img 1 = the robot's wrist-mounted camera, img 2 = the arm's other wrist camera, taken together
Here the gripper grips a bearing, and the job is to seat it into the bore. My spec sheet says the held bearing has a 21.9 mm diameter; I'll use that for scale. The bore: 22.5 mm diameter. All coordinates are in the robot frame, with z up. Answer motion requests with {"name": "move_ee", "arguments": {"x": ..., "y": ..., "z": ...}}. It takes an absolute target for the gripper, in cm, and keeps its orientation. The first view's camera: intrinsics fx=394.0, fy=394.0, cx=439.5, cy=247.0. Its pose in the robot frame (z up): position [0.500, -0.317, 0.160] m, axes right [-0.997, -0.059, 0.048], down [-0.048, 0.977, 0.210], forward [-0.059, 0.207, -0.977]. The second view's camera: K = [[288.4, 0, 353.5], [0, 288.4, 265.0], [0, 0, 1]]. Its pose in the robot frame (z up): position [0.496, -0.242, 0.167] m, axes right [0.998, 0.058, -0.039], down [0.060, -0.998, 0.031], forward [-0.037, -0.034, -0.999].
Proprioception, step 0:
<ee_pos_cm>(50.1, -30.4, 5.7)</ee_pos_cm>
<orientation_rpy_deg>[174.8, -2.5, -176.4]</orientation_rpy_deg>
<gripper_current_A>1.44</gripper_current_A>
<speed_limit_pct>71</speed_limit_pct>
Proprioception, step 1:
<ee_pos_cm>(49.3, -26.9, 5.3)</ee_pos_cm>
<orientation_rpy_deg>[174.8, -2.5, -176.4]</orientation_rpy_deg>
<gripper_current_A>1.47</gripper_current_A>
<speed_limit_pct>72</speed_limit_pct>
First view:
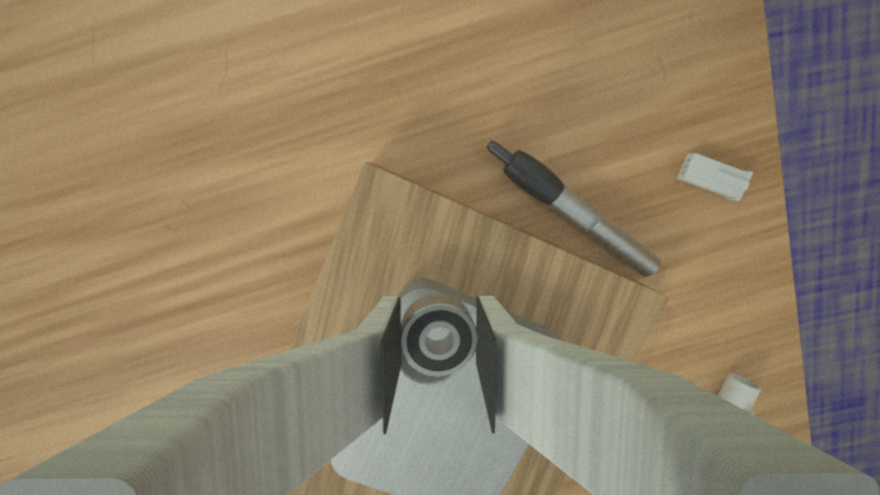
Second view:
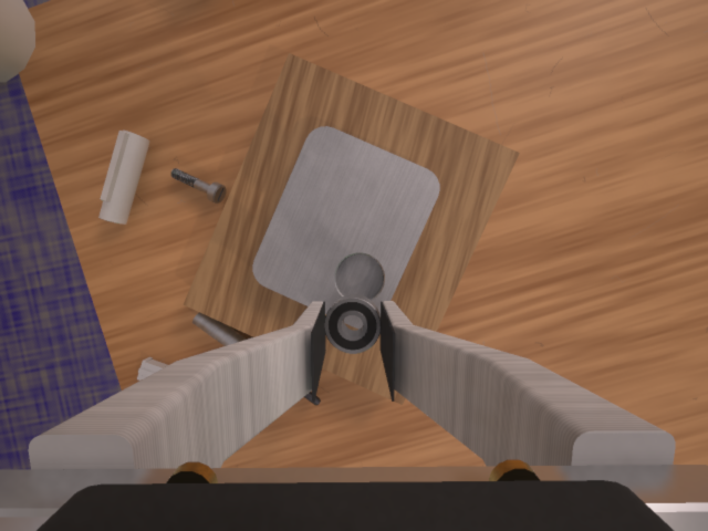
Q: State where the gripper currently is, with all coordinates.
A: (49.3, -26.9, 5.3)
